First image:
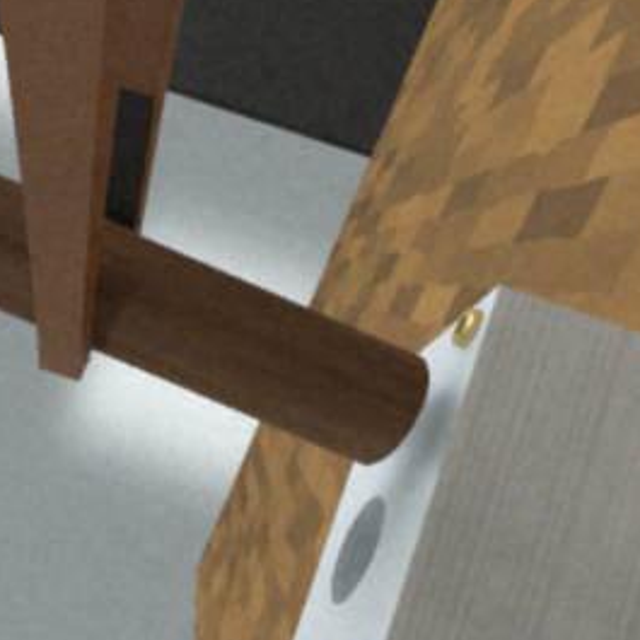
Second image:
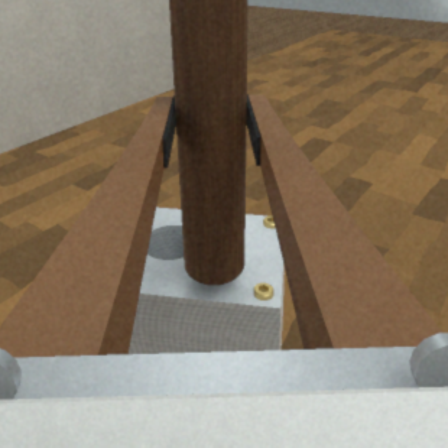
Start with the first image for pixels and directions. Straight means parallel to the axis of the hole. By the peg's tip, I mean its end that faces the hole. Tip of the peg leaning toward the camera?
No
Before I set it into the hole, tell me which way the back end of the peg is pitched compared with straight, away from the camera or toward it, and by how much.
Toward the camera by 6°
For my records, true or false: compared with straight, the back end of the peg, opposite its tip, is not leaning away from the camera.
True
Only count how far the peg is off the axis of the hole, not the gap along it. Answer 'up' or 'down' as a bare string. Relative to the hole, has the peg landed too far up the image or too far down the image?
up
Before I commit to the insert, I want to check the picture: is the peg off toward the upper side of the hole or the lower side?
It's off toward the upper side in the picture.
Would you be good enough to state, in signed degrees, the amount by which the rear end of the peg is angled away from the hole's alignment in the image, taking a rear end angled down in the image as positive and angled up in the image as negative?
-3°
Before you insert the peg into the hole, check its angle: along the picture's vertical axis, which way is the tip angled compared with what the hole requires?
Down
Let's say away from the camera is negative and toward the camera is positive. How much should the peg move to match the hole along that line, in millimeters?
-11.3 mm
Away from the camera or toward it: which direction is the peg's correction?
Away from the camera.
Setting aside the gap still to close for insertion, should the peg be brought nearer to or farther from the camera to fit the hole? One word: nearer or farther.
farther
